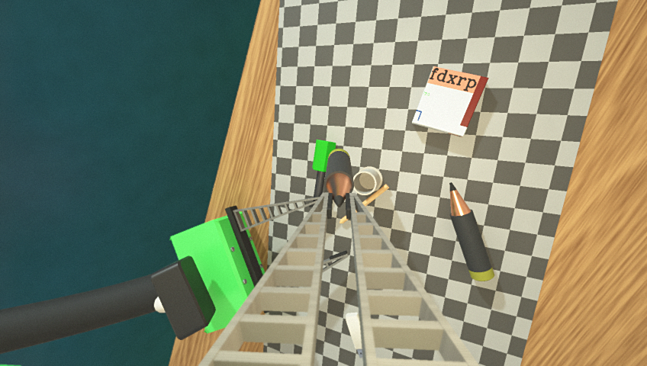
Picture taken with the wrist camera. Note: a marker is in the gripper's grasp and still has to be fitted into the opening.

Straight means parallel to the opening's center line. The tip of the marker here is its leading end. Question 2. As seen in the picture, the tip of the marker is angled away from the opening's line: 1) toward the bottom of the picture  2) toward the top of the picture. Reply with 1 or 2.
2
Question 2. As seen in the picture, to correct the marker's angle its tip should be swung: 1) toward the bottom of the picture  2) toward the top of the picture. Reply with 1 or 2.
1
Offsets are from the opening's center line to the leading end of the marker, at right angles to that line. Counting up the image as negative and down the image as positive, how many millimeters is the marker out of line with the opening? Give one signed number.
-22.2 mm
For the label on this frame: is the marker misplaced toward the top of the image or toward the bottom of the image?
Top
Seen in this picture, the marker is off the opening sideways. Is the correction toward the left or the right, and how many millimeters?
Toward the right, 17.5 mm
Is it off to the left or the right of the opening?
left
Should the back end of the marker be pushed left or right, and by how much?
Left, 16.2°
